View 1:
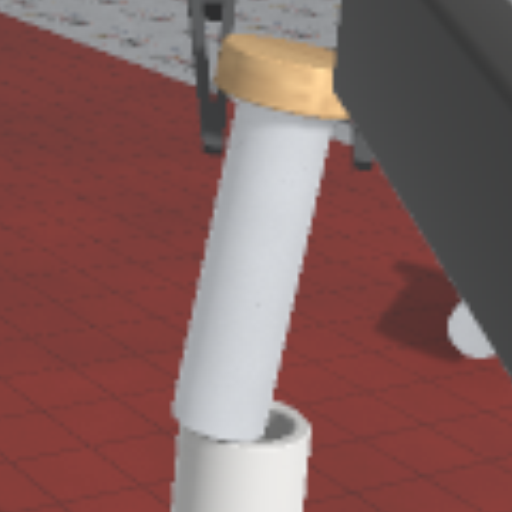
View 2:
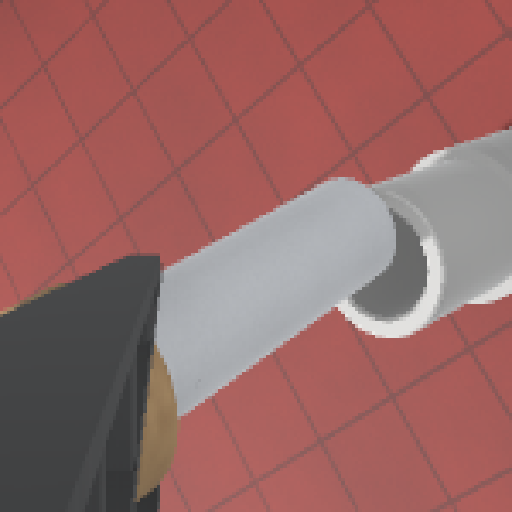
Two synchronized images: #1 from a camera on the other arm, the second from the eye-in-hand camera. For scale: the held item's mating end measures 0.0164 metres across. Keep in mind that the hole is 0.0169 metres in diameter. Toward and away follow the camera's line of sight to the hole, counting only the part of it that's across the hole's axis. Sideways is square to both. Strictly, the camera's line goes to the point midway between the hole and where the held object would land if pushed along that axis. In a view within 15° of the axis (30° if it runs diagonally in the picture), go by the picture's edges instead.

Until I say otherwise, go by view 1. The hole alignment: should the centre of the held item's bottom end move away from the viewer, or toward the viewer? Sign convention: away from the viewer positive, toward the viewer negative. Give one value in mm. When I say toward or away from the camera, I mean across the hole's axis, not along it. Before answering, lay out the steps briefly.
View 1: tip at (218, 420), hole at (245, 419)
View 2: tip at (350, 229), hole at (378, 263)
Let g be the gap along the axis, d the offset away from view 1's camera, and s the offset to the right in view 1
s ≈ -4.7 mm
In view 1 it looks -0.8 mm out along the axis: 0.92 g + 0.39 d = -0.8
In view 2 it looks 1.9 mm out along the axis: 0.57 g - 0.71 d + 0.42 s = 1.9
Solving: g = 1.1 mm, d = -4.6 mm
=> 4.6

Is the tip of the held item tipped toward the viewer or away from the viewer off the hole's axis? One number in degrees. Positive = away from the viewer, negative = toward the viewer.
-2

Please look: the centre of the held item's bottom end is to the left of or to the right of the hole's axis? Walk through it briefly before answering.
Tip at (218, 420), hole at (245, 419)
Gap along the axis ≈ 1.1 mm
Pushed straight in, it lands at (217, 426)
Its miss has a component of 27.1 px to the left
Scale that way ≈ 5.75 px/mm
Offset = 27.1 / 5.75 = 4.7 mm
=> left

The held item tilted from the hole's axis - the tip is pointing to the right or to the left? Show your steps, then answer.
Tip at (218, 420)
50 mm back along its center line: (277, 145)
If it were straight, that would be at (244, 142)
The difference has a component of 33.1 px to the right
At about 5.95 px/mm, that's 33.1 / 5.95 = 5.6 mm
Its back end leans asin(5.6 / 50) = 6° that way, so its tip points to the left
=> left

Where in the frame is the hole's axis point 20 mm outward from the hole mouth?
(256, 311)

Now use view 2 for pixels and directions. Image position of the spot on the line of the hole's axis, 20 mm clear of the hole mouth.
(305, 295)

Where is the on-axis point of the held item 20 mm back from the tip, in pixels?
(278, 273)

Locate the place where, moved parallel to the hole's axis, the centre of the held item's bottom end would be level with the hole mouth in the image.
(354, 227)
